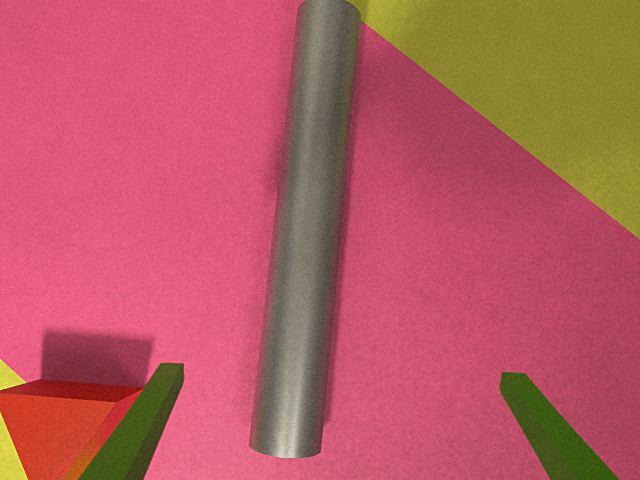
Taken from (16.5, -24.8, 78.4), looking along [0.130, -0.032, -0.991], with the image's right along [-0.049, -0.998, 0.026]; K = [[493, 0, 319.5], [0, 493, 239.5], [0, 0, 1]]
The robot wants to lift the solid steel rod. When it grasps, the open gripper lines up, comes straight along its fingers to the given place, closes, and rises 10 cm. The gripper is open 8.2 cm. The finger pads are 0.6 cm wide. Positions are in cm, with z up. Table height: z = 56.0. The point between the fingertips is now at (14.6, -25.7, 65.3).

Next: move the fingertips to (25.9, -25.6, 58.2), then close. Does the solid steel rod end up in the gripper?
No.

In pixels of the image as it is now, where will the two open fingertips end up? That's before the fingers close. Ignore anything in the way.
(218, 79) and (408, 86)

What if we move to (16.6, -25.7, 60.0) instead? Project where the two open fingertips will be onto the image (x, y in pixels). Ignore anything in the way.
(218, 297) and (440, 304)

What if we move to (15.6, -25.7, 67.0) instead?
(165, 339) and (524, 349)
